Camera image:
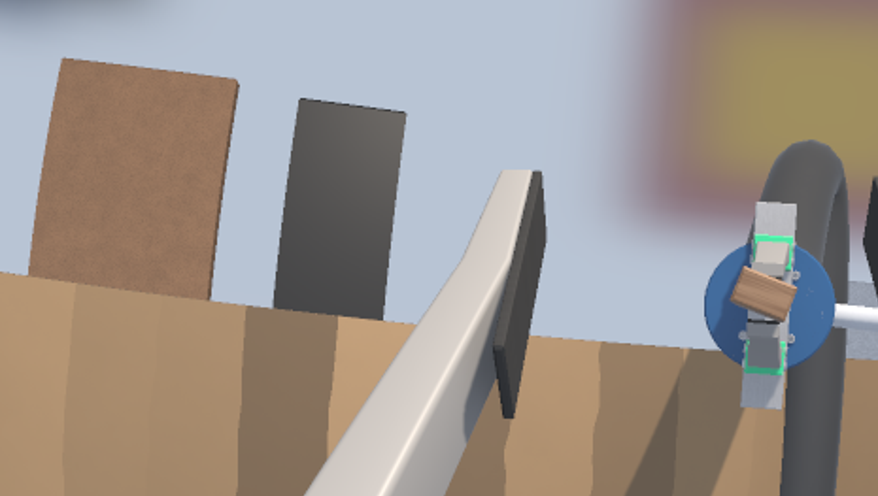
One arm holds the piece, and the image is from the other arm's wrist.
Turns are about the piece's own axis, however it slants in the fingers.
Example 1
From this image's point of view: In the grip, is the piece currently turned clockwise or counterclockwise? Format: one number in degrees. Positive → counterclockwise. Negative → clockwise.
-17.7
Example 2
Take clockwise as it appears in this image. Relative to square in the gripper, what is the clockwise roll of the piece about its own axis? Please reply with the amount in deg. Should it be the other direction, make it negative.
17.7
